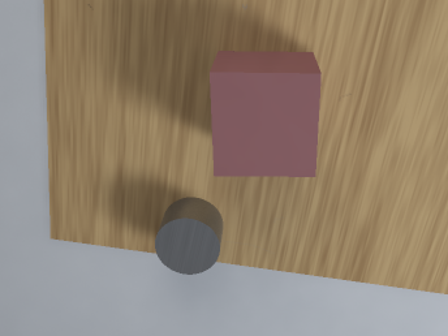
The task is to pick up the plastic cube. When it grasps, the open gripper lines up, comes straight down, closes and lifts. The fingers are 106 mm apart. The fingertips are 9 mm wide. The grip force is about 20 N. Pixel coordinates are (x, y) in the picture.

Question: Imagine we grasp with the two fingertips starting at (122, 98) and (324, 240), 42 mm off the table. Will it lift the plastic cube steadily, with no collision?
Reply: No
